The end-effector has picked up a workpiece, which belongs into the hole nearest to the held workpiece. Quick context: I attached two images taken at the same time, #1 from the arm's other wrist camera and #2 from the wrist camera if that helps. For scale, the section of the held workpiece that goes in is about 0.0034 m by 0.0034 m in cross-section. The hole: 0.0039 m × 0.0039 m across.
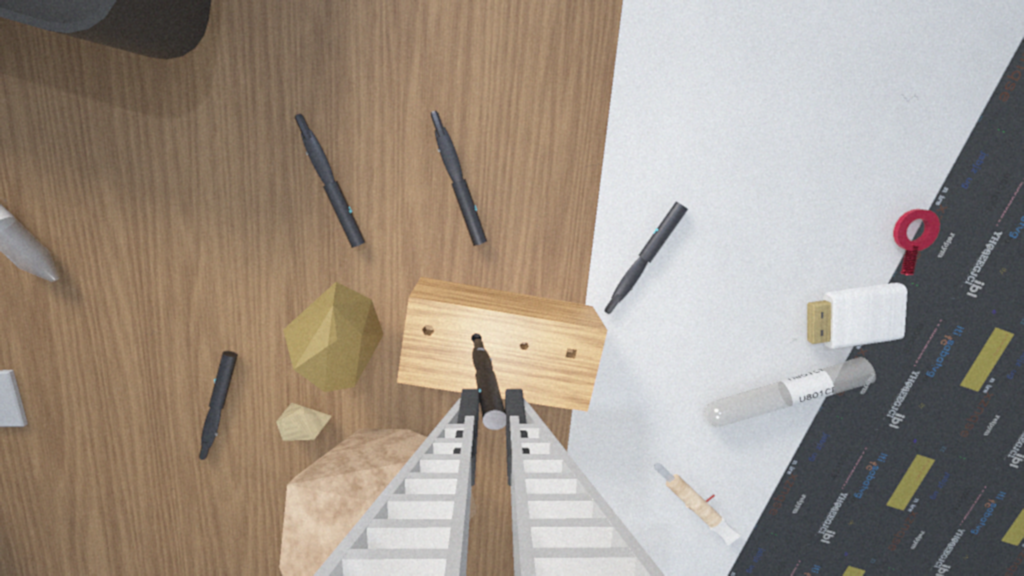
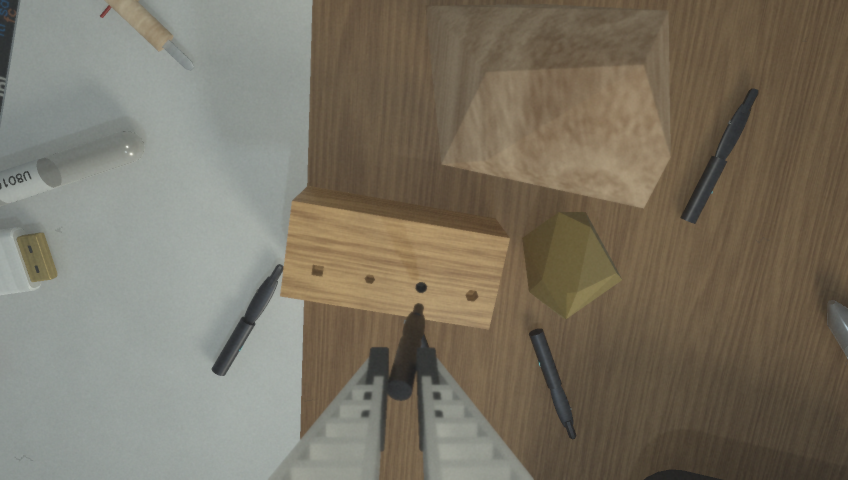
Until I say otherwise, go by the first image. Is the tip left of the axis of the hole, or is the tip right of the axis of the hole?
right
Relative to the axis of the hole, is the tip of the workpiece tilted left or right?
left
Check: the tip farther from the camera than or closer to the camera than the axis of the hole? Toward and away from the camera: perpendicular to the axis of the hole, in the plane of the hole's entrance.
closer
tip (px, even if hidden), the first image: (478, 342)
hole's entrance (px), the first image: (476, 338)
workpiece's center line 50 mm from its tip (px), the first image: (492, 409)
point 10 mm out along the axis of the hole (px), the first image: (475, 347)
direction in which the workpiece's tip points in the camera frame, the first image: [-0.14, -0.26, 0.95]
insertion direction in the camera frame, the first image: [-0.03, -0.26, 0.97]
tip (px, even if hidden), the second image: (419, 306)
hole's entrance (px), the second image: (421, 287)
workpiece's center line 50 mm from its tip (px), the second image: (401, 379)
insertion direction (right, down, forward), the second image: [-0.03, -0.26, 0.97]
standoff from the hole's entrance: 1.14 cm
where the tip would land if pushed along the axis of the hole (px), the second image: (418, 294)
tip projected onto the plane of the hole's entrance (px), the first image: (479, 331)
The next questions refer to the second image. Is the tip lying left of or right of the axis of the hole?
left
